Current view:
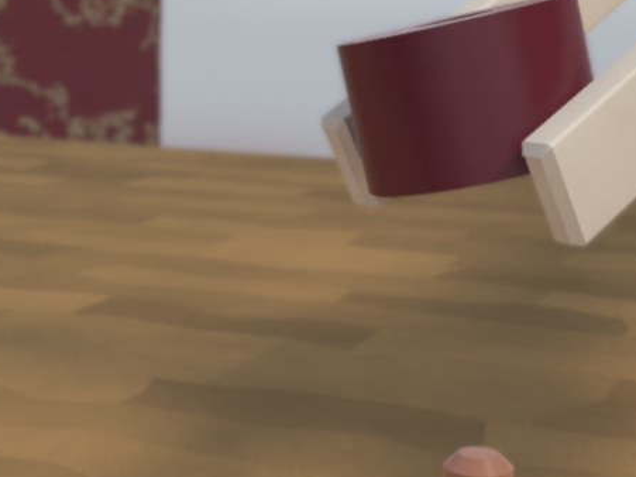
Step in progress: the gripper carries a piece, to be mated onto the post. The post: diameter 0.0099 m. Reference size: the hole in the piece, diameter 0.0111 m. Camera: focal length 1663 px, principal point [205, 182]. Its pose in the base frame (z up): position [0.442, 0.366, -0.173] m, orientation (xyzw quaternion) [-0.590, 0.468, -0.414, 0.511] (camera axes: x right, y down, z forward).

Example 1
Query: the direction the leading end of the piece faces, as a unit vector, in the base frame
[0.01, -0.24, -0.97]

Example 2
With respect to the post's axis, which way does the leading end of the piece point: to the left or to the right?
right

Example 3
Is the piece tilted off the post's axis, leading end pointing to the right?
yes

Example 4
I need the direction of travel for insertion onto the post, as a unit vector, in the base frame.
[0.00, 0.00, -1.00]

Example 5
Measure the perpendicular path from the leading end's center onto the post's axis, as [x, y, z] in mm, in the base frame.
[-0.2, -0.2, 0.0]
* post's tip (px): [478, 452]
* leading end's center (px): [486, 168]
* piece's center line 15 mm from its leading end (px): [464, 62]
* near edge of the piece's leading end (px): [486, 184]
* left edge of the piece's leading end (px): [369, 193]
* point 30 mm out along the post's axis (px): [485, 243]
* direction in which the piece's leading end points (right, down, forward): [0.22, 0.97, 0.09]

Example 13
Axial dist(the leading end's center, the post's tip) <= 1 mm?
no
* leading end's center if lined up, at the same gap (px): [488, 169]
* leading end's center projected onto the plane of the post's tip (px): [477, 452]
